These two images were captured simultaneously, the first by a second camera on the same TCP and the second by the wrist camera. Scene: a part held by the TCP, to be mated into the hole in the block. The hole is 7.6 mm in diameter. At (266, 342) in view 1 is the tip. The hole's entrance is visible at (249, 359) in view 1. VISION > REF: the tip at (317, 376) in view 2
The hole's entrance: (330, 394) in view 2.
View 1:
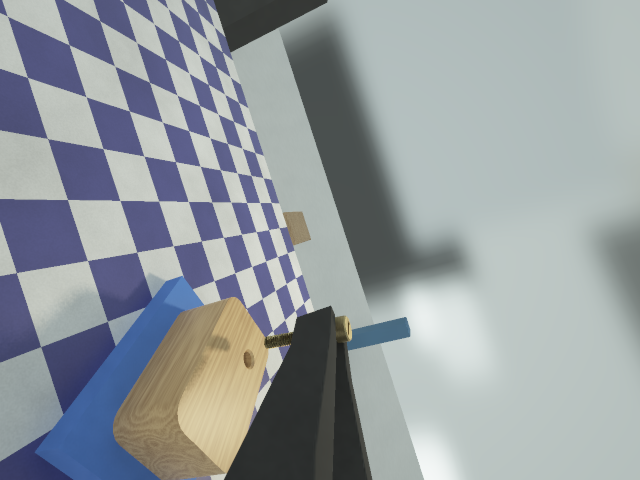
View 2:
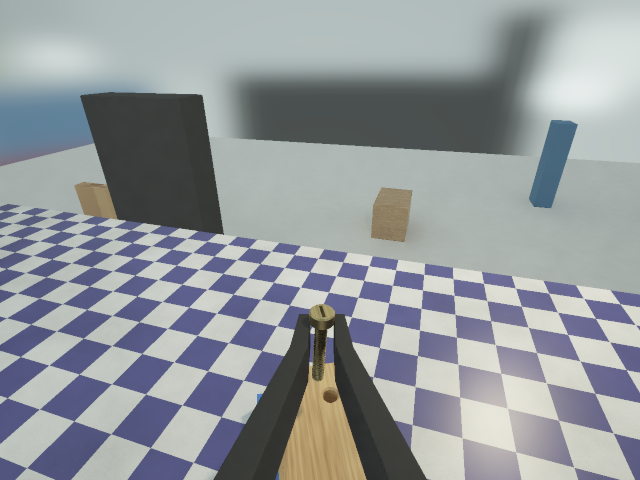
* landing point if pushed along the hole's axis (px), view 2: (318, 394)
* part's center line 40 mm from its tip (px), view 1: (347, 328)
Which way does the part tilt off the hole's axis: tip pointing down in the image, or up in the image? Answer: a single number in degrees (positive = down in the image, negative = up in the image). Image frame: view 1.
-2.9
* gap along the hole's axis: 13 mm
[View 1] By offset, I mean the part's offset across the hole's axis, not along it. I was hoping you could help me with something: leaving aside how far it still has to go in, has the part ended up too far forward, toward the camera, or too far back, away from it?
forward
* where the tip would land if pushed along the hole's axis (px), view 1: (243, 348)
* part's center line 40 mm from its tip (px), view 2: (322, 312)
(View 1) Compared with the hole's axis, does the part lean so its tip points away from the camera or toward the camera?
toward
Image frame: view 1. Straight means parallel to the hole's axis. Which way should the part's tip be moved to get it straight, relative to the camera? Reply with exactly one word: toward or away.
away
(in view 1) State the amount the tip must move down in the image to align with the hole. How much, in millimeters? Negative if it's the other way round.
5
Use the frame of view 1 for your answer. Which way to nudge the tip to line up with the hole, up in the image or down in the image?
down
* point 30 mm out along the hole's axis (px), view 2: (330, 351)
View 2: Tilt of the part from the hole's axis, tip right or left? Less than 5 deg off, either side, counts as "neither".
neither
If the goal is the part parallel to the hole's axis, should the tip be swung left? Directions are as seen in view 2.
no
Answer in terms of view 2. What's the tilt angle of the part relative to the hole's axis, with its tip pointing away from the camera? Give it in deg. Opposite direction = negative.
-0.1
